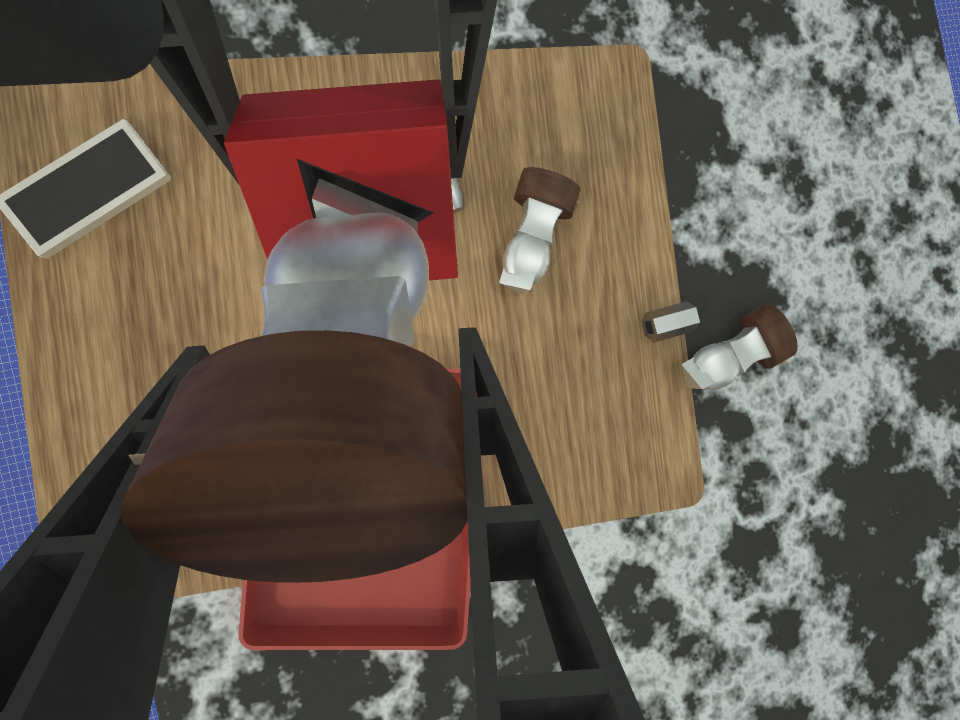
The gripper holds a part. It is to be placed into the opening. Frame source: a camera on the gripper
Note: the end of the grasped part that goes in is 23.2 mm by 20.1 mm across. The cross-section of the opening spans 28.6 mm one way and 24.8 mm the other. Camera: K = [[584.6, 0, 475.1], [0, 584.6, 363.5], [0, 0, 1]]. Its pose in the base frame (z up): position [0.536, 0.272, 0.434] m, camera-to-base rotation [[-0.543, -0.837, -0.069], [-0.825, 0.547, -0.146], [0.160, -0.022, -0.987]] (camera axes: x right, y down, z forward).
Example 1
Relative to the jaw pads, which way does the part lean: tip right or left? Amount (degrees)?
0°

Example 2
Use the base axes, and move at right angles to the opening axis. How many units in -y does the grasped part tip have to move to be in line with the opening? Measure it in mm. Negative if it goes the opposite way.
-1.0

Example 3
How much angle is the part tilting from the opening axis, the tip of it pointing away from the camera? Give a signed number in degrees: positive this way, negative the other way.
+7

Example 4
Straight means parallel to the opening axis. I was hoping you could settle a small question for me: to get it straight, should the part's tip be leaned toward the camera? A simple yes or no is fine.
Yes

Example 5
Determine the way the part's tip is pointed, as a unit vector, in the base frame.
[0.52, -0.42, -0.74]

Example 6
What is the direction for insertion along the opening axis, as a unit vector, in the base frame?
[0.63, -0.42, -0.66]

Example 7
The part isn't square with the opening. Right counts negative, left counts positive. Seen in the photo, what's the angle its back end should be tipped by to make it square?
-4°

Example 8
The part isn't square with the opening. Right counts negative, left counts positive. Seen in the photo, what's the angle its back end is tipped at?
4°

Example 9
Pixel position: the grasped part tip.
[359, 223]

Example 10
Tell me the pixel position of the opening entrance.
[354, 219]

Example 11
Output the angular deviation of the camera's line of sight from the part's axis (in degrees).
28°

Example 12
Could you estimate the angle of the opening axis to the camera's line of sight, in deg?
34°

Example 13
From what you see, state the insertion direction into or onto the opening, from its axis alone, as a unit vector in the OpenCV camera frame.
[-0.10, -0.74, 0.67]

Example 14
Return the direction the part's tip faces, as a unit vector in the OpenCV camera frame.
[-0.06, -0.65, 0.76]

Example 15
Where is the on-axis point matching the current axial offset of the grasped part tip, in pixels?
[354, 223]

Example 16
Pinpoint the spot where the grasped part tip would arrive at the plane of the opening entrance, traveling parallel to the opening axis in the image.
[360, 219]
